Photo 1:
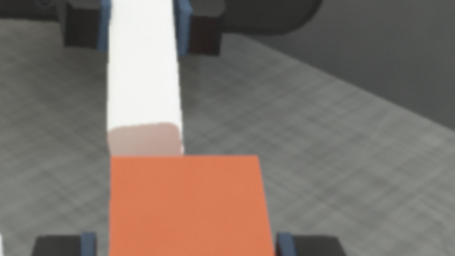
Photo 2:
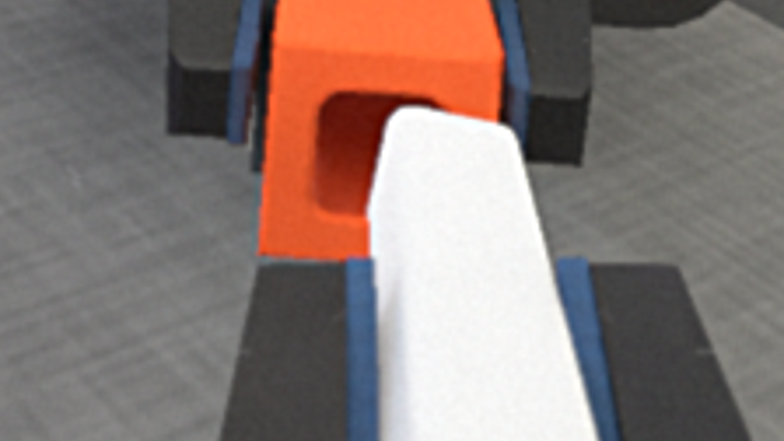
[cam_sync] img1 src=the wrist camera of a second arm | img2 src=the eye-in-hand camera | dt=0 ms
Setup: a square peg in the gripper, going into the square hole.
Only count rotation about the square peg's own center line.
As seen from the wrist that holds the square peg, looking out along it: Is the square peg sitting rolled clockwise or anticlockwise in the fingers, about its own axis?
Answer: Clockwise
